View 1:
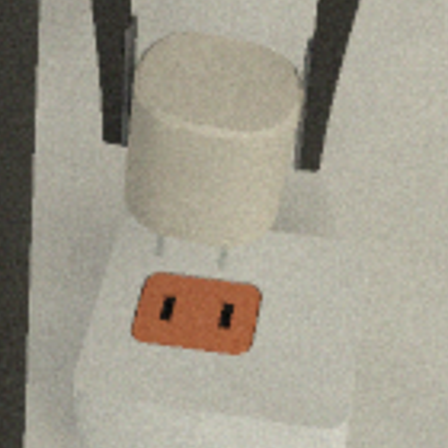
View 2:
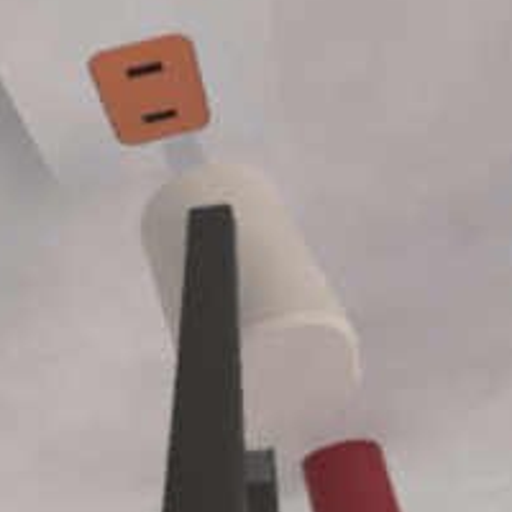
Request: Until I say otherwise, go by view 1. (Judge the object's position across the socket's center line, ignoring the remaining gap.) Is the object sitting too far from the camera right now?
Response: No

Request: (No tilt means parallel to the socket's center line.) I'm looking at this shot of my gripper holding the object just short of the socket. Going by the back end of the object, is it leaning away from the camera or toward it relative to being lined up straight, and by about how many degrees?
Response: Toward the camera, 10°

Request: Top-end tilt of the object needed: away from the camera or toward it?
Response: The top end needs tilting 10° away from the camera.

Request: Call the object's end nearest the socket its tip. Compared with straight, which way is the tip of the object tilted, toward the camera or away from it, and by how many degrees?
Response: Away from the camera, 10°

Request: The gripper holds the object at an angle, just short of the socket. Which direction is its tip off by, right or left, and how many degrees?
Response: Left, 6 degrees
